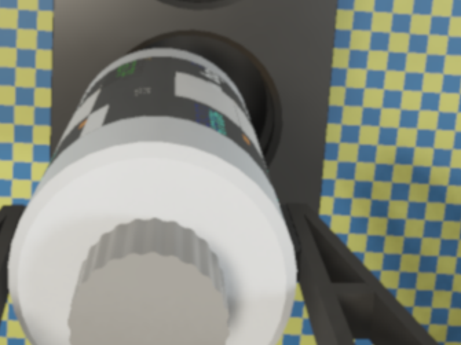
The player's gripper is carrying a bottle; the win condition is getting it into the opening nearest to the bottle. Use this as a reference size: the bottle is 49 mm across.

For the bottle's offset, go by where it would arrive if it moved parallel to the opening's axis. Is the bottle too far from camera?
No

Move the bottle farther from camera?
Yes

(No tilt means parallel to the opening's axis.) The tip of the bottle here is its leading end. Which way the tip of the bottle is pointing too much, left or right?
It points too much to the right.

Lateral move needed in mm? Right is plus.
7.9 mm
